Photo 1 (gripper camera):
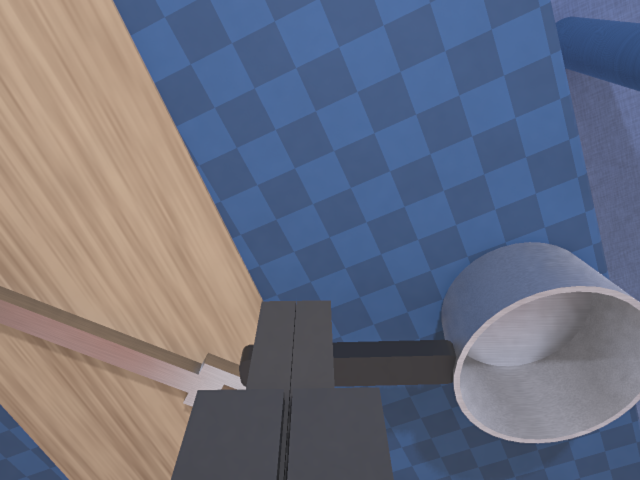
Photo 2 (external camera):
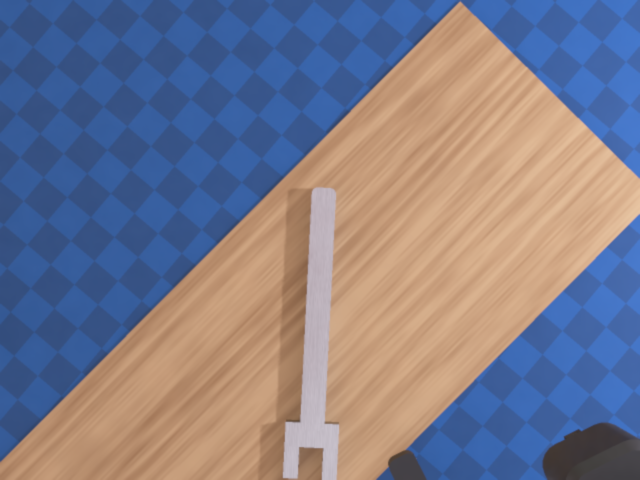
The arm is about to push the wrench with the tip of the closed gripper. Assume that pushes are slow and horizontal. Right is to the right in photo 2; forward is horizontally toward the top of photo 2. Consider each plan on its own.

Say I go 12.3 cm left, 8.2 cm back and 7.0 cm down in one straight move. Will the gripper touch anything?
No.

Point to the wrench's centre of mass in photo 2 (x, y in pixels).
(316, 346)

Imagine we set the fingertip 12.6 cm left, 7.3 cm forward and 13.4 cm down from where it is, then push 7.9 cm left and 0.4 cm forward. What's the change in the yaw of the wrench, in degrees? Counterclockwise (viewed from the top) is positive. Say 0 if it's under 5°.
26

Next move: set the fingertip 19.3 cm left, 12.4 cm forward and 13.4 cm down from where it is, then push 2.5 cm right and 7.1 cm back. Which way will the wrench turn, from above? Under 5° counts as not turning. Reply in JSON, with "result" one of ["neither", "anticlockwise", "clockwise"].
{"result": "neither"}

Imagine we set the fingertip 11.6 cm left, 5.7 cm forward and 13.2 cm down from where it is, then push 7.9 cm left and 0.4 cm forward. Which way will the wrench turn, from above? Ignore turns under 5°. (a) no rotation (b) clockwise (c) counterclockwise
b

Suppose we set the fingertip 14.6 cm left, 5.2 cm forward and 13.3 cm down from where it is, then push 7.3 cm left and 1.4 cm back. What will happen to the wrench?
It slides, and turns clockwise by about 25° (seen from above).

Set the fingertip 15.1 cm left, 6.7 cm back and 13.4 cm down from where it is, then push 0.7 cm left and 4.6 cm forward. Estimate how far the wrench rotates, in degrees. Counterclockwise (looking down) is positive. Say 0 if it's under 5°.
0

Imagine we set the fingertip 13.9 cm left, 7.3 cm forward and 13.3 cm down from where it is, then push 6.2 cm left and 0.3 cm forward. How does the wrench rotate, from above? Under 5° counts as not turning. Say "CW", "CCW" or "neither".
CCW

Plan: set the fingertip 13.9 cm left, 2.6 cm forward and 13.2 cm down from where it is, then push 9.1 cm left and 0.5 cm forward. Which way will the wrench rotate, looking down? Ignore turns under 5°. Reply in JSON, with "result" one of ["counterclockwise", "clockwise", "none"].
{"result": "clockwise"}

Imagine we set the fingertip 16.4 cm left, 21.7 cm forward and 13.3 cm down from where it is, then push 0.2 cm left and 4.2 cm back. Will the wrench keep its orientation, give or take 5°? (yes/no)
yes

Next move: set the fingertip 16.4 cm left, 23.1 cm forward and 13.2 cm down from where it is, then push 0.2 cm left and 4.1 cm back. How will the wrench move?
It slides along with almost no turn.

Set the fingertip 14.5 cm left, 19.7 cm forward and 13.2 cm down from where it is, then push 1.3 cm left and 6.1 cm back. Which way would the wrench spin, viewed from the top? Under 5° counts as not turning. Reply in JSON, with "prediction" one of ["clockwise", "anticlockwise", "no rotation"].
{"prediction": "no rotation"}
